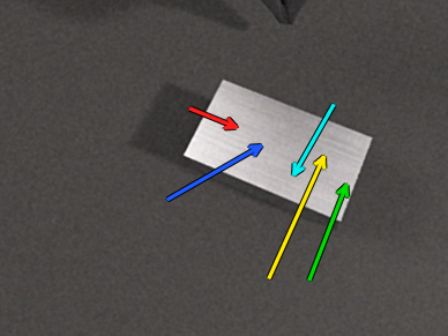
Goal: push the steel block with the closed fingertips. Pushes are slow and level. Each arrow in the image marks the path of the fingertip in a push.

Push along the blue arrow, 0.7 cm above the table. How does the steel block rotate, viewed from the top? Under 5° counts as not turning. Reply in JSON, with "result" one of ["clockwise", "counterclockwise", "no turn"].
{"result": "clockwise"}
